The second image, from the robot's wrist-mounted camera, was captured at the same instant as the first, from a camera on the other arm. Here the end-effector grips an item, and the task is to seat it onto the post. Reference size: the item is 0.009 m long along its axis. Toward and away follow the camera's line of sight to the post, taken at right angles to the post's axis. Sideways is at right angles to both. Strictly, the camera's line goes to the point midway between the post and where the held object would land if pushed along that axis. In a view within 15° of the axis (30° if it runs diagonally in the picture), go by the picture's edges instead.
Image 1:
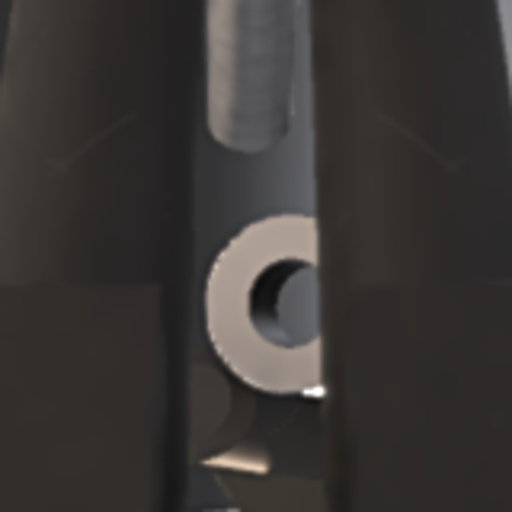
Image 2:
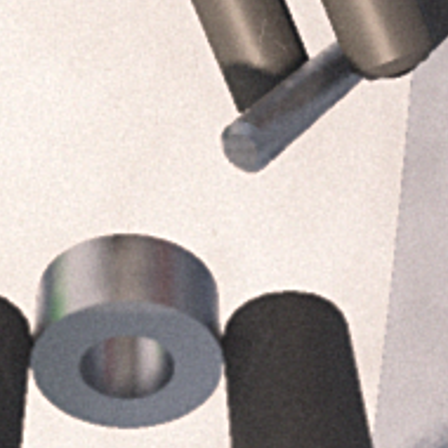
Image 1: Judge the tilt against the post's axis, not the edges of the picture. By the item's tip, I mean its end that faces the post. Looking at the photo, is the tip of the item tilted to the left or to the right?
To the left.
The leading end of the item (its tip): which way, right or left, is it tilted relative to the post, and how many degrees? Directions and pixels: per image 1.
Left, 19°
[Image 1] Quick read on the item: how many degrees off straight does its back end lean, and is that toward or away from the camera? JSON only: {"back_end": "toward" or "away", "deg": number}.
{"back_end": "away", "deg": 28}
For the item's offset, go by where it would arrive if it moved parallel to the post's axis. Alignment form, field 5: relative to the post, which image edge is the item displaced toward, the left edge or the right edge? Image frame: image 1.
Right edge
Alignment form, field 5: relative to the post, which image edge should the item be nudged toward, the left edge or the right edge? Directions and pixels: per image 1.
Left edge
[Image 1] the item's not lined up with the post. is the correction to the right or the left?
to the left
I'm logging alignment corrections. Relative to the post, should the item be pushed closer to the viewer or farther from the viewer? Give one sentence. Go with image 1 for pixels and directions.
It should be pushed closer to the viewer.
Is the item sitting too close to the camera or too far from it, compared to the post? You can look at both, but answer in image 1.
Too far
